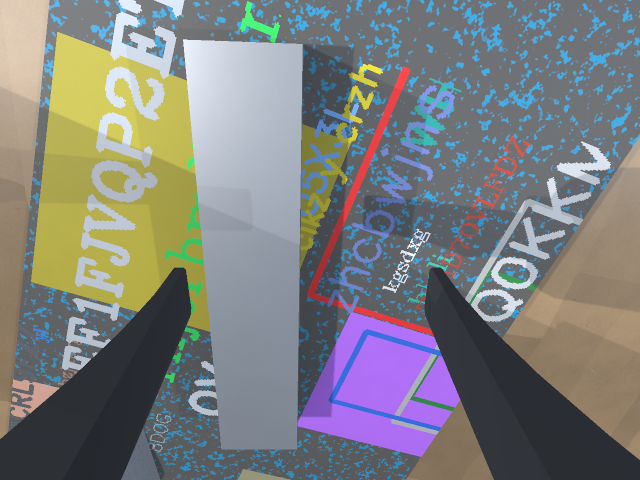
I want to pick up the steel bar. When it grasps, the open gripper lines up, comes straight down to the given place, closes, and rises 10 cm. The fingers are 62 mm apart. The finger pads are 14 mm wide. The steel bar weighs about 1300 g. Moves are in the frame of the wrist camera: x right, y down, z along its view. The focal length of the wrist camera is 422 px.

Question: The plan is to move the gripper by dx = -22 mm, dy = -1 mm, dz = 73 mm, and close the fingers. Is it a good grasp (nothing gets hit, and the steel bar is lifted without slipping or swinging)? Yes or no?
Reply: Yes
